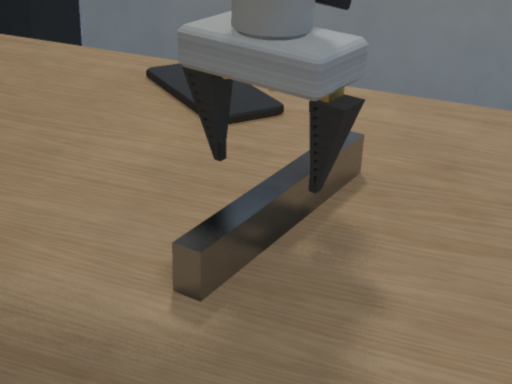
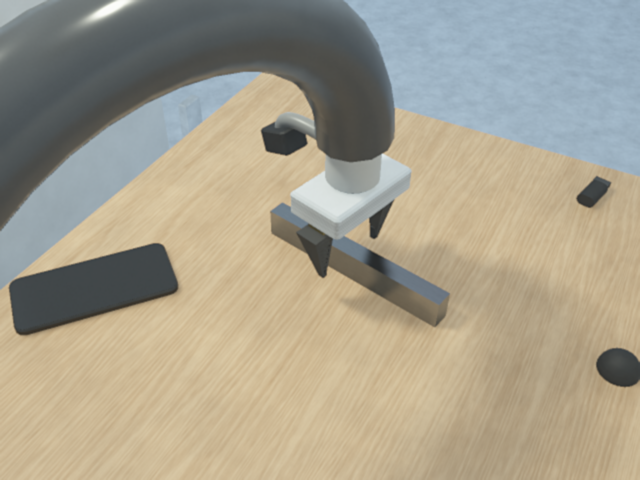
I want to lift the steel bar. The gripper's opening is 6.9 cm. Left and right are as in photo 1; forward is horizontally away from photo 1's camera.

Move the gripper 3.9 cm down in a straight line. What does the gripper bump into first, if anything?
The table
